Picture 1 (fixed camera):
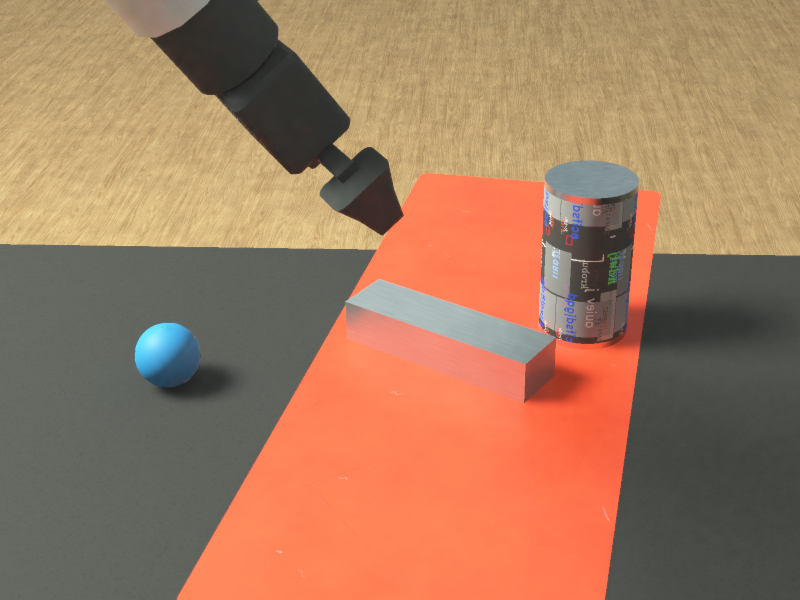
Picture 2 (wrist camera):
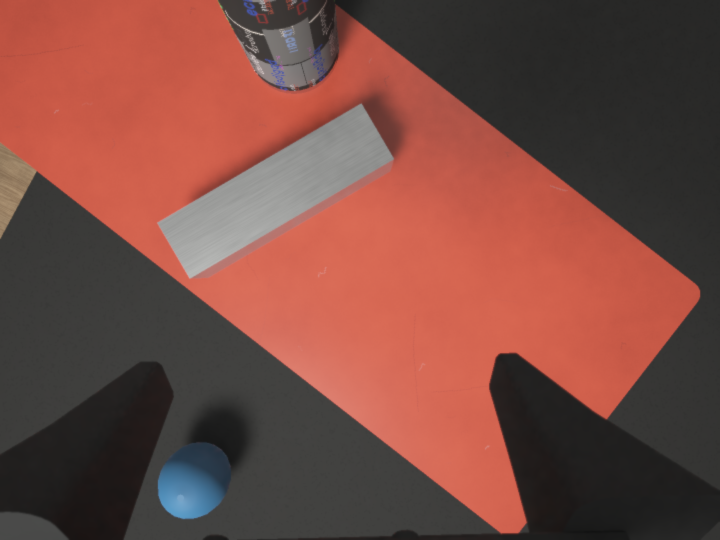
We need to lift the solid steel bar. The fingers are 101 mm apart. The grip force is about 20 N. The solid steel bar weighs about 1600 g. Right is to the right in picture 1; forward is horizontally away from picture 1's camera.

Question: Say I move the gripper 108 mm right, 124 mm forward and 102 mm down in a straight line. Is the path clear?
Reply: Yes.
